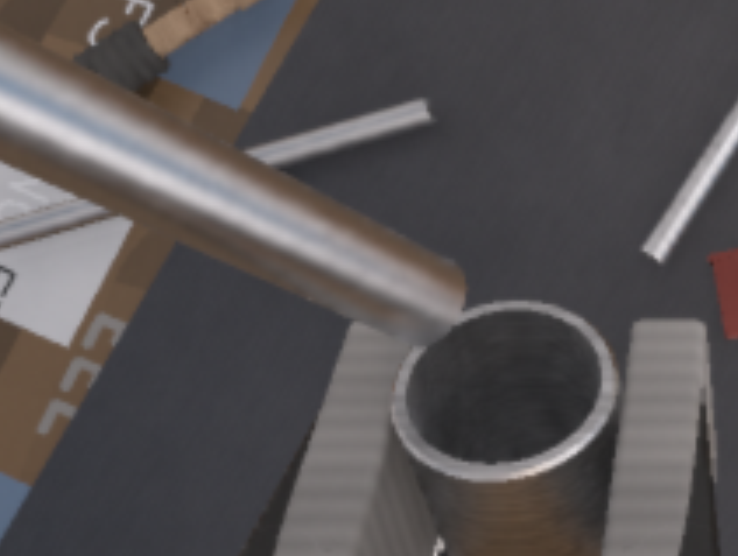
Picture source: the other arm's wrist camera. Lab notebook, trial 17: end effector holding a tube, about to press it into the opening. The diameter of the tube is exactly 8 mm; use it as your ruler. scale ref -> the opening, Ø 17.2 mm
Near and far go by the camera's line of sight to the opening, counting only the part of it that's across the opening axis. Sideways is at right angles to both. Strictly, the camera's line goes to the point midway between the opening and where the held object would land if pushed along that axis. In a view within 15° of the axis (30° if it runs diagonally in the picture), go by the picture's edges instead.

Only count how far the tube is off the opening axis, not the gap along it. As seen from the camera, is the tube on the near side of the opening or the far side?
far
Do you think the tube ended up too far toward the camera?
No
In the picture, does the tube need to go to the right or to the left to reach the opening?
It needs to go to the right.
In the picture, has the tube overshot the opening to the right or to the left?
It has overshot to the left.
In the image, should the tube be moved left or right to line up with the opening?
Right
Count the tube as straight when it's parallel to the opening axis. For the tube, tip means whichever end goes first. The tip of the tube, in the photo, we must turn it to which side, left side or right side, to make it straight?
left
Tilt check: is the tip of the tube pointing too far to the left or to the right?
right
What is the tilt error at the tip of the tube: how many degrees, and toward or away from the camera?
2° away from the camera
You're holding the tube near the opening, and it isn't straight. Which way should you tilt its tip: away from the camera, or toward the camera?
toward
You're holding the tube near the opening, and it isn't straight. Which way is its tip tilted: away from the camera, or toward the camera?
away
